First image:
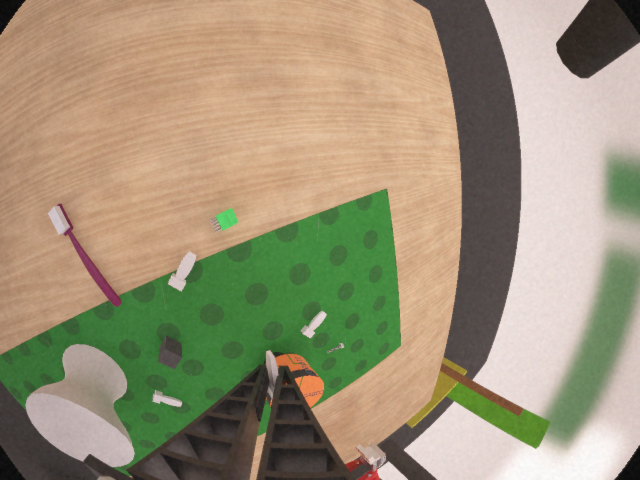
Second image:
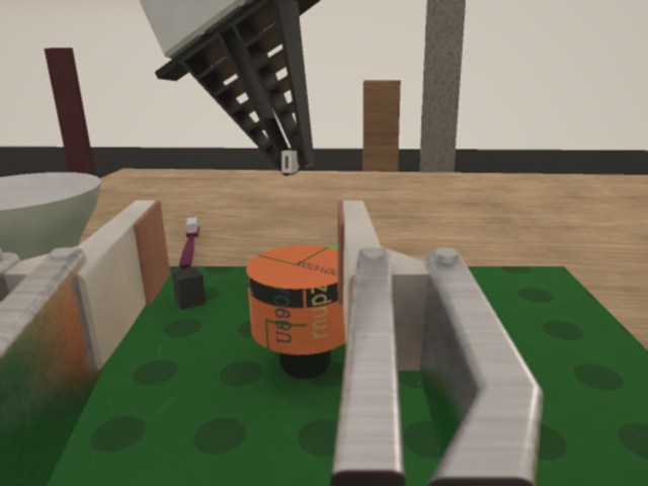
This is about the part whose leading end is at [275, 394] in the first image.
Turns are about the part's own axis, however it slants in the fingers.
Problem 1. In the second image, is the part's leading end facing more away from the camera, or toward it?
Toward
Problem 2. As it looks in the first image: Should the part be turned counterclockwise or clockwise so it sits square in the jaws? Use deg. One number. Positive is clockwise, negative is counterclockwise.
28
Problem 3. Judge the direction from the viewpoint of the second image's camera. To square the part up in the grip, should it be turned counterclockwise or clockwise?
Counterclockwise
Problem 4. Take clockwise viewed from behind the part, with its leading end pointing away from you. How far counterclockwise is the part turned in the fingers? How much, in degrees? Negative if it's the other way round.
28
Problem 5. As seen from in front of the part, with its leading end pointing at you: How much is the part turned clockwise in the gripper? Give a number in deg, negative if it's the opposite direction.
28
